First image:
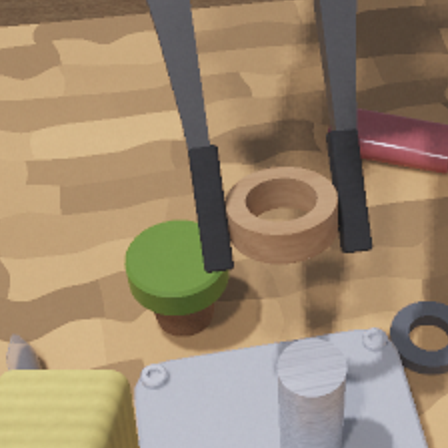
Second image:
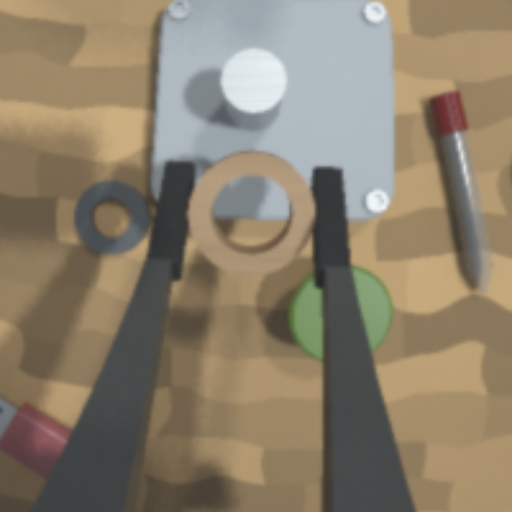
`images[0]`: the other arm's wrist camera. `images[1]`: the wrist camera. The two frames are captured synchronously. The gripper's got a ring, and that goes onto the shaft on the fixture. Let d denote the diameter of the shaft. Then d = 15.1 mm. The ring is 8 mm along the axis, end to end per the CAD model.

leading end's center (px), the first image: (283, 229)
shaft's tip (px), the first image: (312, 366)
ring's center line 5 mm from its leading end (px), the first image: (282, 211)
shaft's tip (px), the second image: (253, 80)
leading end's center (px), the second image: (251, 208)
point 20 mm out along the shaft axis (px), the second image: (254, 59)
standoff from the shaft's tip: 11.7 mm
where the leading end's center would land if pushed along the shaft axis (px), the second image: (251, 209)
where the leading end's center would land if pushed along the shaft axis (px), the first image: (284, 262)

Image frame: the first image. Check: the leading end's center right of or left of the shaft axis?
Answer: left

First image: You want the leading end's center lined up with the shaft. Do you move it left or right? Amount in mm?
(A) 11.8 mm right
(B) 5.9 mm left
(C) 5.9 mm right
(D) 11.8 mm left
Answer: C

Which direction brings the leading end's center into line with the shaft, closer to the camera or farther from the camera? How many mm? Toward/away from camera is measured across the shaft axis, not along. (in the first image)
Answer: closer, 29.4 mm

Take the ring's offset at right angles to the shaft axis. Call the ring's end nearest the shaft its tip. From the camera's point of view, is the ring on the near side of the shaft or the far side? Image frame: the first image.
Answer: The far side.

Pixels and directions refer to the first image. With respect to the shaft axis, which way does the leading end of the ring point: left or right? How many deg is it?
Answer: right, 2.8 degrees

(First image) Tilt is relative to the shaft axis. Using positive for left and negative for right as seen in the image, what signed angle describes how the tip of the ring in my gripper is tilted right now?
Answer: -2.8°

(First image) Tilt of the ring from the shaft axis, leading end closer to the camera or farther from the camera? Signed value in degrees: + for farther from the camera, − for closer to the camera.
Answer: -9.3

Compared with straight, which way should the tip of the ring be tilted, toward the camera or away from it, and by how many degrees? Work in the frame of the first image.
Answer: Away from the camera, 9.3°
